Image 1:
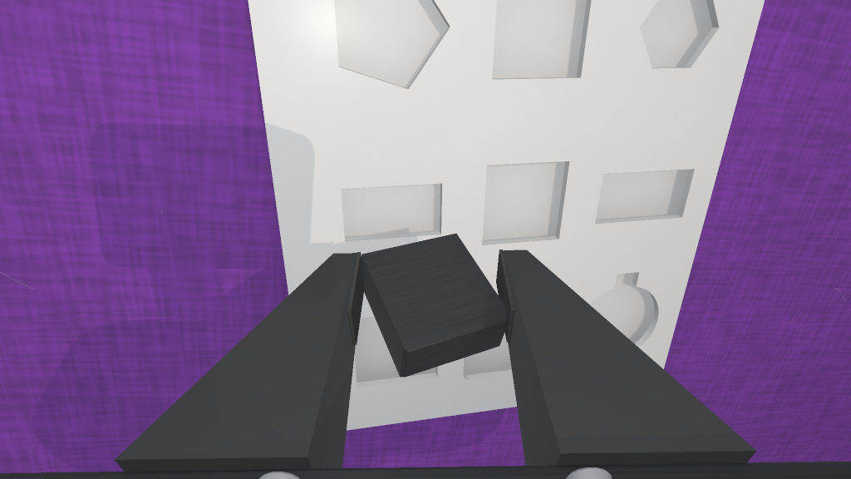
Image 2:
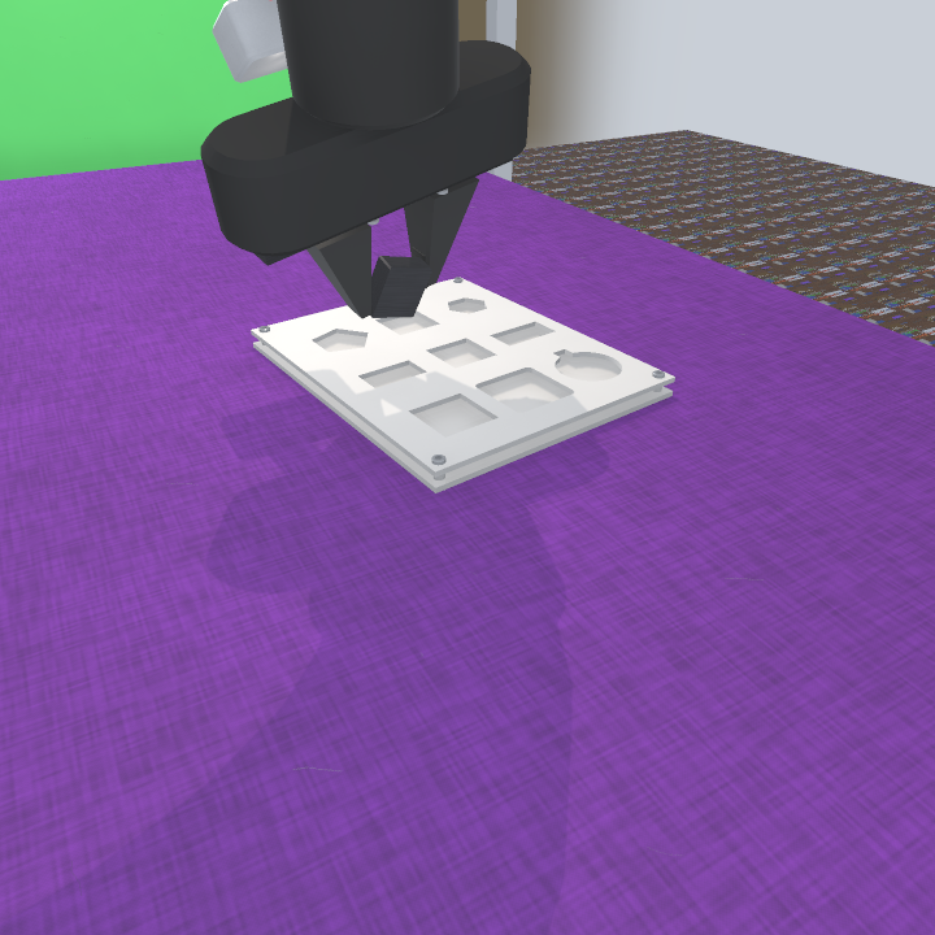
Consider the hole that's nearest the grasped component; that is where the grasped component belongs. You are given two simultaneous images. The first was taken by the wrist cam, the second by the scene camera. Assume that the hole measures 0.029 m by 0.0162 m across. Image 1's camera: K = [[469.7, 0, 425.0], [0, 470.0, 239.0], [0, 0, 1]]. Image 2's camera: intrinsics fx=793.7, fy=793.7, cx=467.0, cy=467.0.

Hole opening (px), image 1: (393, 212)
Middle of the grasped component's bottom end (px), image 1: (407, 256)
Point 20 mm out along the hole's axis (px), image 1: (402, 241)
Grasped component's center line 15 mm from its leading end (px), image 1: (434, 305)
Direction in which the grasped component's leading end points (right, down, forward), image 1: [-0.39, -0.66, 0.64]
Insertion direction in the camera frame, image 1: [-0.18, -0.41, 0.89]
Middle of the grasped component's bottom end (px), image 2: (387, 312)
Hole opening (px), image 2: (392, 373)
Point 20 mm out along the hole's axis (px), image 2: (390, 334)
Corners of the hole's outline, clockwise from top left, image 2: (357, 375), (408, 360), (427, 371), (375, 388)
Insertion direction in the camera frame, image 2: [0.00, 0.84, 0.54]
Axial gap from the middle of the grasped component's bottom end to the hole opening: 30.9 mm
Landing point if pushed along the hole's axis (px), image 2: (390, 373)
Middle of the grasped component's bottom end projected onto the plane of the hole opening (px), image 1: (392, 209)

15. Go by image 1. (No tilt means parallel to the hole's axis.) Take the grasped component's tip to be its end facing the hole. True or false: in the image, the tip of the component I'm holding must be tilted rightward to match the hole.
True

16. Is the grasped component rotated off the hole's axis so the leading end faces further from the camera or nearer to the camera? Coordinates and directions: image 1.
Nearer

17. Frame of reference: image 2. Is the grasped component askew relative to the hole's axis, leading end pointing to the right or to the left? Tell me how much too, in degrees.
21° left

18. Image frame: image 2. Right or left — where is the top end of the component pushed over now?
It is pushed over to the right.
